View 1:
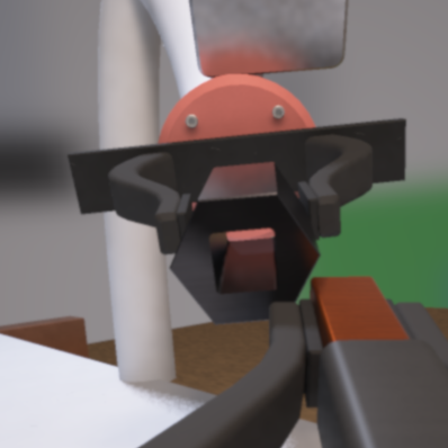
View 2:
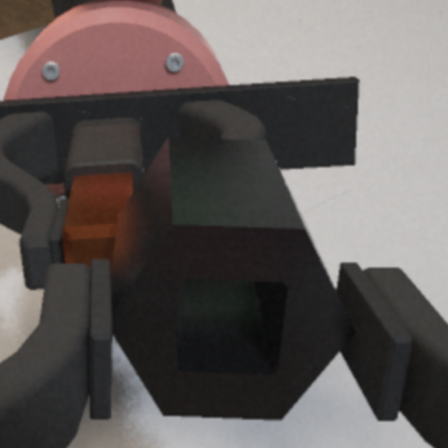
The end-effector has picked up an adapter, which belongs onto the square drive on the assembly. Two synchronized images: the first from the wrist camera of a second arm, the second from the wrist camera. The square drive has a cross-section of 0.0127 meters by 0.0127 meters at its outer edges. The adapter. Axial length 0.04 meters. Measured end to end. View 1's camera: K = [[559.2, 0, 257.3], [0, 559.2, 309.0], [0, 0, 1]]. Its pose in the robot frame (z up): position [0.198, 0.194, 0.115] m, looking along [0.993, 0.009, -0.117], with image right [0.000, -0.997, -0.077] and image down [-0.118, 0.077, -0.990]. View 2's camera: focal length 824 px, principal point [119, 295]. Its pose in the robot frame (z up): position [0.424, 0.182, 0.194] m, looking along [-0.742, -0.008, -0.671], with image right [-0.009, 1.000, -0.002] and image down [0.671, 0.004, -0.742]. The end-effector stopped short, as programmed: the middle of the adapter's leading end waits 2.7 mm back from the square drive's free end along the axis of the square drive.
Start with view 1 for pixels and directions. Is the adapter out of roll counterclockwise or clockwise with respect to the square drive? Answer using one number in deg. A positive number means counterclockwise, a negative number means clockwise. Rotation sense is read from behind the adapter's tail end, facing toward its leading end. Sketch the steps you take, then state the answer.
Across its leading end, its midline runs from [173, 268] to [316, 256]
Matched to the square drive, that would run from [172, 262] to [316, 262]
So it's rolled about 5° clockwise
So: -5

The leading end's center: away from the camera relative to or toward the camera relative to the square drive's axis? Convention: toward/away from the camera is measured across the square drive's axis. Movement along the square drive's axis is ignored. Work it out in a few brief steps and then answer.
View 1: leading end at [244, 262], square drive at [339, 302]
View 2: leading end at [211, 217], square drive at [100, 262]
Let g be the gap along the axis, d the offset away from view 1's camera, and s the offset to the right in view 1
s ≈ -17.1 mm
In view 1 it looks 14.8 mm out along the axis: 0.42 g - 0.89 d - 0.16 s = 14.8
In view 2 it looks -9.0 mm out along the axis: 0.39 g + 0.92 d - 0.07 s = -9.0
Solving: g = 2.8 mm, d = -12.3 mm
So: toward

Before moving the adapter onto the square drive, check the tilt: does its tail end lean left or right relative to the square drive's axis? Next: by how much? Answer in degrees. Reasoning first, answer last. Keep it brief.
Leading end at [244, 262]
30 mm back along its center line: [248, 224]
If it were straight, that would be at [244, 224]
The difference has a component of 3.5 px right
At about 3.94 px/mm, that's 3.5 / 3.94 = 0.9 mm
Its tail end leans asin(0.9 / 30) = 2° that way, so its leading end points left
So: right, 2°

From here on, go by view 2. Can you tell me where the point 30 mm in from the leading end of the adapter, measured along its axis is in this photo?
[224, 294]

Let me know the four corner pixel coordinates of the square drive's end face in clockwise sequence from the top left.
[67, 236], [128, 232], [132, 287], [73, 291]

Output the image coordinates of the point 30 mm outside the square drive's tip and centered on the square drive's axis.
[94, 344]

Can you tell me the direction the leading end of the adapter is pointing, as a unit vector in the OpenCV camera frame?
[0.04, -0.43, 0.90]

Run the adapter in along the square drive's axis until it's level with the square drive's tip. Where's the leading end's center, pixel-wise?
[209, 211]

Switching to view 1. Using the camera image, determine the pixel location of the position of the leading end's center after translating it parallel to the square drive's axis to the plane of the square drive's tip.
[244, 266]

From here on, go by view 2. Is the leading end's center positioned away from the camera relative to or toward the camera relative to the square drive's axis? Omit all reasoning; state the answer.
toward

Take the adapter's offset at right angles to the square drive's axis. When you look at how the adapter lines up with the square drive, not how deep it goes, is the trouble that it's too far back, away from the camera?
No
